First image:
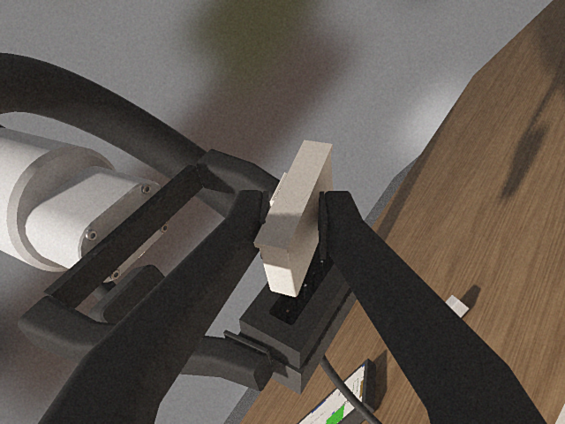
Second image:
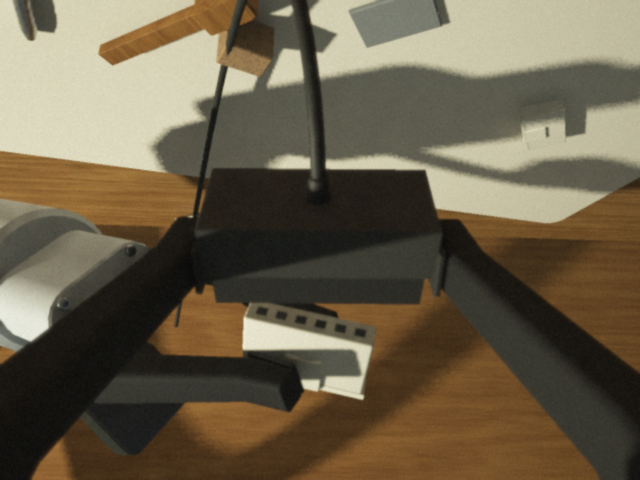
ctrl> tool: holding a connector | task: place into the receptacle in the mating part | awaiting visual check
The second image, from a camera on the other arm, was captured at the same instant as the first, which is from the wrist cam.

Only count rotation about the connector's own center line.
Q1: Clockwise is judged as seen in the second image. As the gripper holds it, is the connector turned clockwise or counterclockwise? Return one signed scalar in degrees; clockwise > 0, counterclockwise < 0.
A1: -19
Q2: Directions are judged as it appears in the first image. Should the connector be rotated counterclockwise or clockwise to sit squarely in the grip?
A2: Counterclockwise
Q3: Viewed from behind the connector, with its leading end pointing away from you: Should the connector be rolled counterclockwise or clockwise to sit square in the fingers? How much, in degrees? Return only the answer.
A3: Counterclockwise, 19 deg
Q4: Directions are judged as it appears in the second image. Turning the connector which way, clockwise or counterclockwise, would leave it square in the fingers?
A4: Clockwise
